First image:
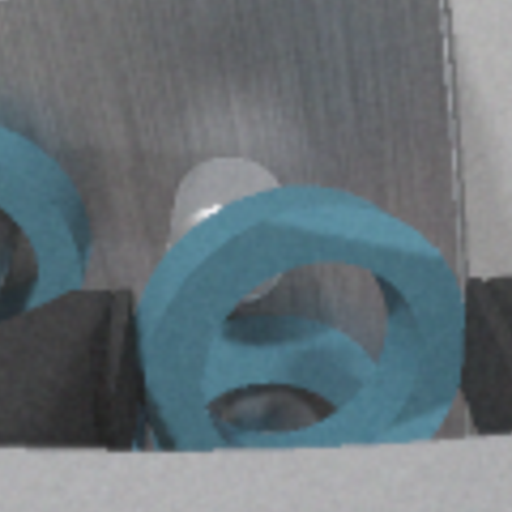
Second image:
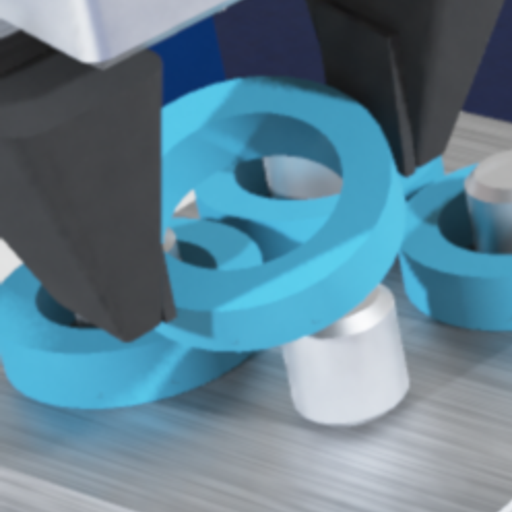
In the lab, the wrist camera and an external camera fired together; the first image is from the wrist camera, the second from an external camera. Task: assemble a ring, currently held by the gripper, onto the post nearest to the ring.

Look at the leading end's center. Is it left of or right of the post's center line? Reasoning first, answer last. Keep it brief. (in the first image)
Leading end at [288, 339], post at [225, 264]
Gap along the axis ≈ 17.1 mm
Pushed straight on, it lands at [287, 272]
Its miss has a component of 62.5 px right
Scale that way ≈ 6.28 px/mm
Offset = 62.5 / 6.28 = 10.0 mm
So: Right

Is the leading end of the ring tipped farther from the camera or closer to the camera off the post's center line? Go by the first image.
Farther

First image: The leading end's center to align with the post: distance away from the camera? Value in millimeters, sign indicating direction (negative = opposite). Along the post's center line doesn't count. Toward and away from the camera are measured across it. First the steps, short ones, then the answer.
The first image: leading end at [288, 339], post at [225, 264]
The second image: leading end at [261, 232], post at [333, 298]
Let g be the gap along the axis, d the offset away from the first image's camera, and s the offset to the right in the first image
s ≈ 10.0 mm
In the first image it looks 10.2 mm out along the axis: 0.57 g + 0.82 d - 0.05 s = 10.2
In the second image it looks 12.7 mm out along the axis: 0.87 g + 0.41 d - 0.27 s = 12.7
Solving: g = 17.2 mm, d = 1.1 mm
So: -1.1

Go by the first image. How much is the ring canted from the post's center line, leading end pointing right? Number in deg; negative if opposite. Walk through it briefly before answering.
Leading end at [288, 339]
10 mm back along its center line: [312, 366]
If it were straight, that would be at [289, 385]
The difference has a component of 22.4 px right
At about 7.37 px/mm, that's 22.4 / 7.37 = 3.0 mm
Its rear end leans asin(3.0 / 10) = 17° that way, so its leading end points left
So: -17
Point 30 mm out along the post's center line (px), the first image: [214, 391]
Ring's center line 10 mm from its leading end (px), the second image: [245, 194]
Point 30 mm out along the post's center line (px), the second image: [301, 139]
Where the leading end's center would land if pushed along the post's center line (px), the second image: [280, 322]

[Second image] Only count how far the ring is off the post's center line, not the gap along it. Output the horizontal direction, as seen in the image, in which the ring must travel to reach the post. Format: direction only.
right

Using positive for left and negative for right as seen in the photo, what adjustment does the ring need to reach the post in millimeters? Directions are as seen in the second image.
-9.0 mm
